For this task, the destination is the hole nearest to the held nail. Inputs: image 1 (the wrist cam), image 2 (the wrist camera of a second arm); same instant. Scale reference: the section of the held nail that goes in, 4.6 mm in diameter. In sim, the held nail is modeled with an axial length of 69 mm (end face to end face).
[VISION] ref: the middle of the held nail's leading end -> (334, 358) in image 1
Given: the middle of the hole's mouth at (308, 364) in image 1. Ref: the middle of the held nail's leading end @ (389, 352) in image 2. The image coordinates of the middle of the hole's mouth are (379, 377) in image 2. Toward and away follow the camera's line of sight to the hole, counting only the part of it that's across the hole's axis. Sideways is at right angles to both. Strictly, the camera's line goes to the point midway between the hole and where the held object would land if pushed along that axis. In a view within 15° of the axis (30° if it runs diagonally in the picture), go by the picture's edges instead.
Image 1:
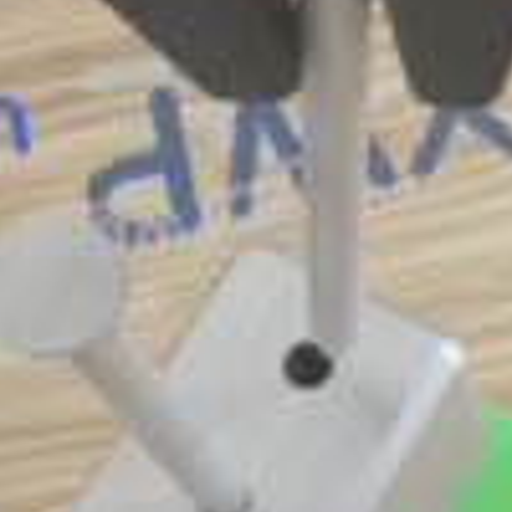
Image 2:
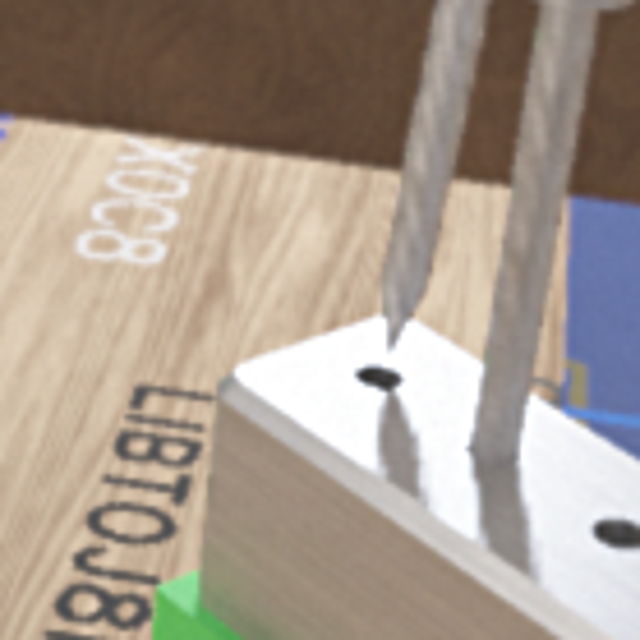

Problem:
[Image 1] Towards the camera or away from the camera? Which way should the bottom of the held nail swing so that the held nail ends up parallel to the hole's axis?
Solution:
towards

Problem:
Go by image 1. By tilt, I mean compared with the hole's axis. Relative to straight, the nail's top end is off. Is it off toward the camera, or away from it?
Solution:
toward
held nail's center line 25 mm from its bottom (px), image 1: (334, 238)
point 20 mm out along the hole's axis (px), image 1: (257, 267)
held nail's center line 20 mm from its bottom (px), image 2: (432, 150)
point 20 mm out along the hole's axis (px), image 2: (405, 185)
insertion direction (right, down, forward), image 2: [-0.08, 0.86, 0.50]
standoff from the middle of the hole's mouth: 1.3 mm
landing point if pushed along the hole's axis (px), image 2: (388, 364)
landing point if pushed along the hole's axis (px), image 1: (337, 364)

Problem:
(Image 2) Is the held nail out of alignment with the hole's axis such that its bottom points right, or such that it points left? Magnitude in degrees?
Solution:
3.7 degrees left

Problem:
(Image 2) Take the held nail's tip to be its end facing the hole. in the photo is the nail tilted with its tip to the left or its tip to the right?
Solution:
left
